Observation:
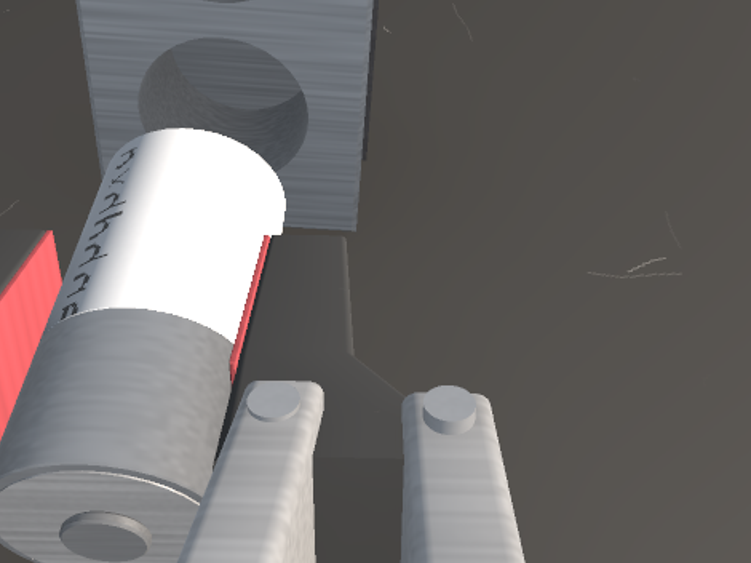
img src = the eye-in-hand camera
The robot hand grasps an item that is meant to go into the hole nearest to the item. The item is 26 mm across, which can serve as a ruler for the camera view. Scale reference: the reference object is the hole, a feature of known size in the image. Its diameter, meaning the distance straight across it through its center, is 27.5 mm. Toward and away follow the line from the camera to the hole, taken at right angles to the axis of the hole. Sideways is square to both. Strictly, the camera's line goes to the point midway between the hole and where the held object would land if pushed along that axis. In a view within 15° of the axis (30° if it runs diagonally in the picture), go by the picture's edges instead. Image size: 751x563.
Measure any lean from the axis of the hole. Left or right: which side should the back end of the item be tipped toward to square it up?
Left

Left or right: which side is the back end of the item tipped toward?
Right

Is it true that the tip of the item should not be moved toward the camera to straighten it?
Yes

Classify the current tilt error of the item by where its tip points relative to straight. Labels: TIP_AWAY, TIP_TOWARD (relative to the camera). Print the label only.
TIP_TOWARD

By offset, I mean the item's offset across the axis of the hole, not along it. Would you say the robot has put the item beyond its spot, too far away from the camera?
Yes
